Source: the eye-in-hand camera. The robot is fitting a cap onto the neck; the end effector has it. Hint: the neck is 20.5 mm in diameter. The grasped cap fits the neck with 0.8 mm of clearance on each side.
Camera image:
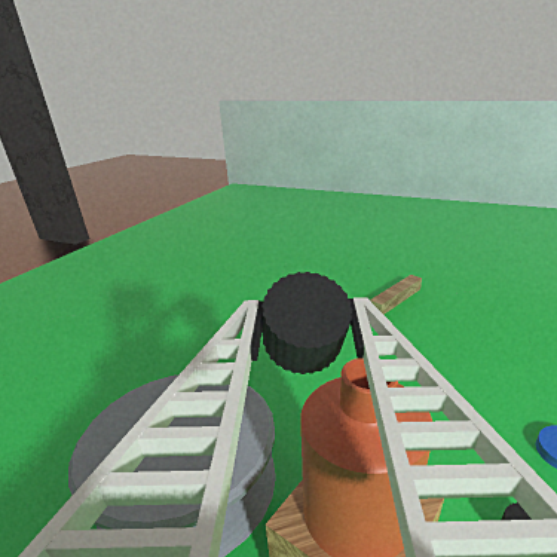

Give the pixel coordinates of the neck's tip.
(369, 373)
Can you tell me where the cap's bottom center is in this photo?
(302, 337)
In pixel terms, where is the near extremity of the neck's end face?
(371, 392)
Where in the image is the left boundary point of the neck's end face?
(342, 372)
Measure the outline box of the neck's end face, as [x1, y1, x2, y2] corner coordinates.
[342, 357, 397, 392]
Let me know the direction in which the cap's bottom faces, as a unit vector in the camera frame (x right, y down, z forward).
[-0.09, 0.51, 0.85]
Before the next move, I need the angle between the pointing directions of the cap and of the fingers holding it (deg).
63°
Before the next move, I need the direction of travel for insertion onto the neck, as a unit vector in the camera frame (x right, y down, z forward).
[0.02, 0.85, 0.52]
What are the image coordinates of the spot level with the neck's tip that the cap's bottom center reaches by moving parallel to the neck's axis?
(303, 376)
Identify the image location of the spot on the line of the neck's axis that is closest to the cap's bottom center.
(372, 334)
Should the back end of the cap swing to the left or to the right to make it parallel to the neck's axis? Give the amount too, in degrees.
left, 8°
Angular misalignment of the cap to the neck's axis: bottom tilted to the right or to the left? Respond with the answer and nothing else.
left
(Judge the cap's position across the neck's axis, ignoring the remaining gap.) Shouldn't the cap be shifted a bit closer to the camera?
No
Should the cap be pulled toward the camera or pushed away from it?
pushed
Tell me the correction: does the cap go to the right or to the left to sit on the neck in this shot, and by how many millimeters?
To the right, 23.5 millimeters
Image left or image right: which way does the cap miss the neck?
Image left
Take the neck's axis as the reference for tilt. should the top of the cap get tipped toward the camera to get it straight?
no
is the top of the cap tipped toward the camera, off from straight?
yes
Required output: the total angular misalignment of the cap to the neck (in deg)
28°
